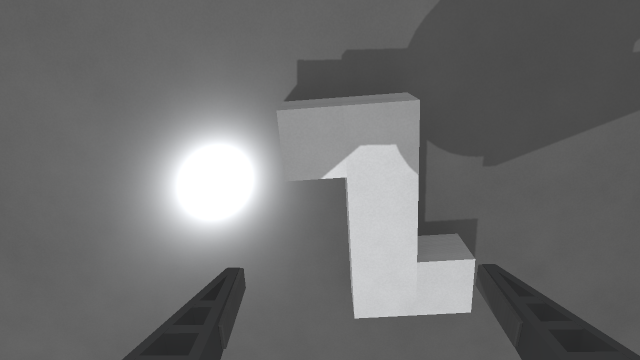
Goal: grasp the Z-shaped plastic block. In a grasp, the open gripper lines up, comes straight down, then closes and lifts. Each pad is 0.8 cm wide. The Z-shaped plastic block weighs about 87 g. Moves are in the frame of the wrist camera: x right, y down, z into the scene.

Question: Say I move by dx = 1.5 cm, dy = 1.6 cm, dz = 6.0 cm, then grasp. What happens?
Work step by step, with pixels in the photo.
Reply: Open fingertips: (299, 277) and (453, 275)
Their height above the table: 0.7 cm
Way in: a finger hits the Z-shaped plastic block at (464, 302).
Answer: A finger hits the Z-shaped plastic block on the way in.

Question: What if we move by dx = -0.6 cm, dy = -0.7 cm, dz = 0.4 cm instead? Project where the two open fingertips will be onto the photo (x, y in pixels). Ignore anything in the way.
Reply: (229, 255) and (453, 251)

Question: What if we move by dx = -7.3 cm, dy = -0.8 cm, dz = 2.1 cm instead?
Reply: (67, 241) and (262, 238)
